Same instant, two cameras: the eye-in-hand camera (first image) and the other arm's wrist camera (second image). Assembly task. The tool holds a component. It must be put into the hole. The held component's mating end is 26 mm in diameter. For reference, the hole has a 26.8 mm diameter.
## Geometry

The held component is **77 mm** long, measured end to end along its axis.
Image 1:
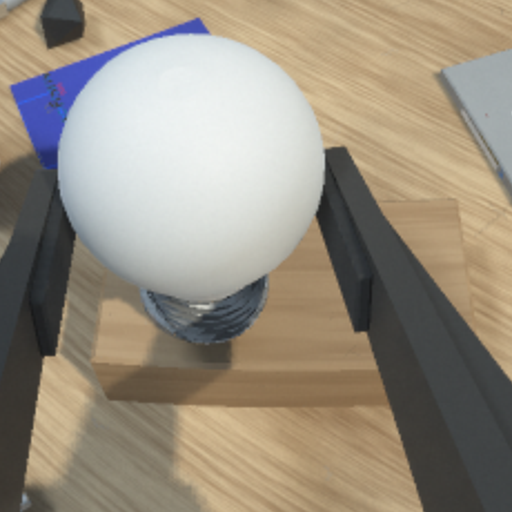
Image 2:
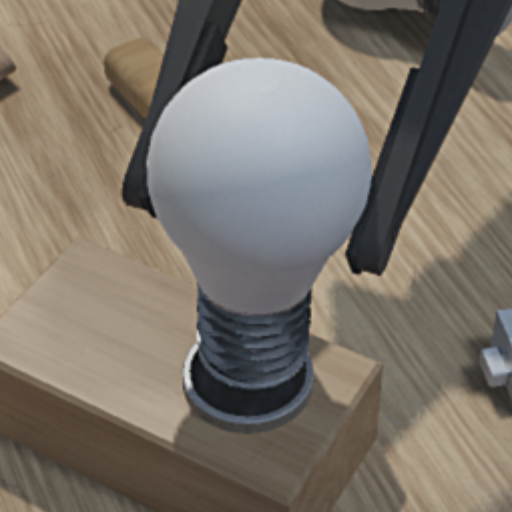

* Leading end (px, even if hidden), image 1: (209, 295)
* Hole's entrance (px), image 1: (203, 277)
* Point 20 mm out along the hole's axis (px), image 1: (200, 235)
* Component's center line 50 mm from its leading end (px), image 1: (193, 179)
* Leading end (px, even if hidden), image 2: (252, 349)
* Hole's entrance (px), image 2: (247, 369)
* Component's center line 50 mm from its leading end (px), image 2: (258, 187)
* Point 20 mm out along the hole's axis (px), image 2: (246, 310)
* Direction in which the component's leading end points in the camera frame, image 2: [-0.02, 0.72, 0.69]
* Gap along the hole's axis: 1.1 mm
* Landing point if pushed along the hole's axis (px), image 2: (252, 352)
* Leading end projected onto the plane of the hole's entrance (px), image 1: (209, 297)
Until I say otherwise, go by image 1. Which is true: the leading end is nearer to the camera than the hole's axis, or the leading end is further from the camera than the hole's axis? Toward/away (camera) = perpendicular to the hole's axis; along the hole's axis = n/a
Nearer
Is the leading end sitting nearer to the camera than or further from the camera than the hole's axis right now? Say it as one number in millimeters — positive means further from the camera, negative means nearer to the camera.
-5.1
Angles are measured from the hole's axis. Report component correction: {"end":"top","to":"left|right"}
{"end":"top","to":"right"}
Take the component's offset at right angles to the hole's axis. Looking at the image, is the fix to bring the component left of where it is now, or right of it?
The fix is to bring it left.
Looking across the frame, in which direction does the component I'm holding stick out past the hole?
To the right.
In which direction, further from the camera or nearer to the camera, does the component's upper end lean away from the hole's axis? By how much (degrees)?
Nearer, 1 deg
